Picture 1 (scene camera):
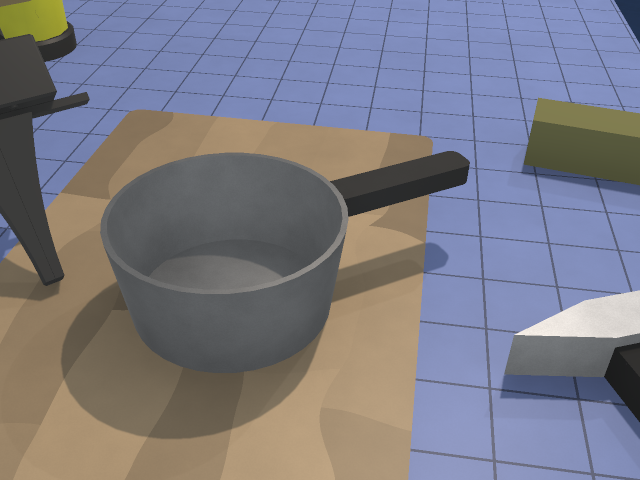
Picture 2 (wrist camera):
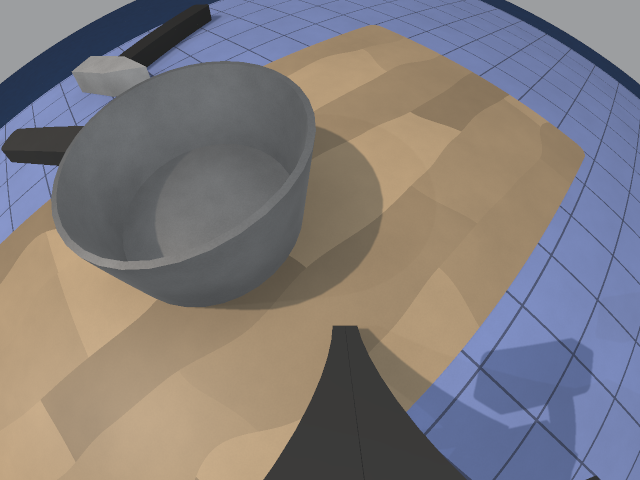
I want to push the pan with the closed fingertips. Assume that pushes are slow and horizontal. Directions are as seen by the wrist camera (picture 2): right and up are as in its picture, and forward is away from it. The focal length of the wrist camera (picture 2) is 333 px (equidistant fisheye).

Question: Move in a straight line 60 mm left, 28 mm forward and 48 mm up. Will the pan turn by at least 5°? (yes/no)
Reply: no
